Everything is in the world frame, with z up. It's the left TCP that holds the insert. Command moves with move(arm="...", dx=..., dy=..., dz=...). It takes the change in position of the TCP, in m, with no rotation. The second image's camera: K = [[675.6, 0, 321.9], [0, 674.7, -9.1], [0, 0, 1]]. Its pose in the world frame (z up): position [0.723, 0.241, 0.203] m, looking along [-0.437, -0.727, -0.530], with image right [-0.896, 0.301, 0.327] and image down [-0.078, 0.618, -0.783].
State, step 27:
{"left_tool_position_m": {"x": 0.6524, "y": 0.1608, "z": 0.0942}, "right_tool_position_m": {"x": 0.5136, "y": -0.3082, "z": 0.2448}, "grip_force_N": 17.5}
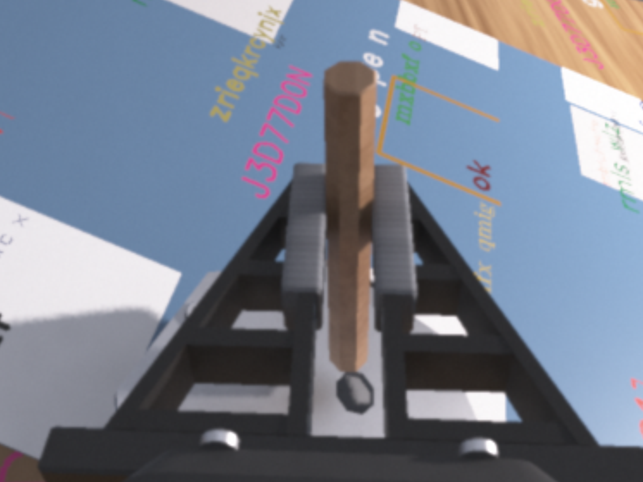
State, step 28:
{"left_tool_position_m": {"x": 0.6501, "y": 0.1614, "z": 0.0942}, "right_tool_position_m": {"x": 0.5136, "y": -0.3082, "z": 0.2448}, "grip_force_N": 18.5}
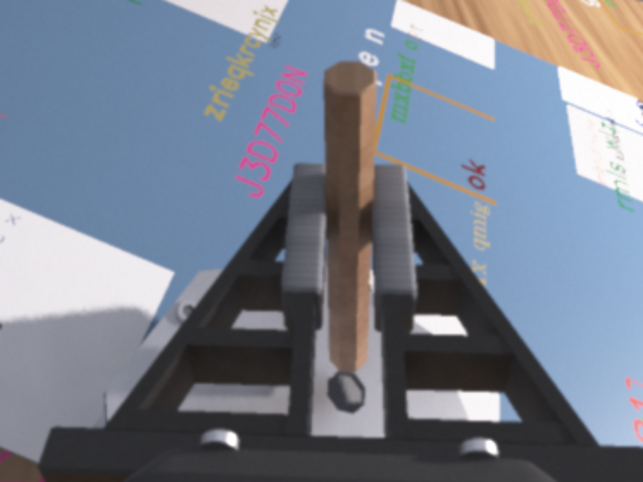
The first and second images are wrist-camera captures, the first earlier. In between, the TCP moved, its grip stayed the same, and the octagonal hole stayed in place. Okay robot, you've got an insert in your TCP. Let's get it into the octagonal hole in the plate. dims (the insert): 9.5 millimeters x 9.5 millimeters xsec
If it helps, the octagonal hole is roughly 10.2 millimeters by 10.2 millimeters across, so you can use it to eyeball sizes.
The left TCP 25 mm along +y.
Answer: move(arm="left", dx=0.0000, dy=0.0250, dz=0.0000)

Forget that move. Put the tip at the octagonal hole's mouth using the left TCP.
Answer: move(arm="left", dx=-0.0019, dy=0.0045, dz=-0.0106)
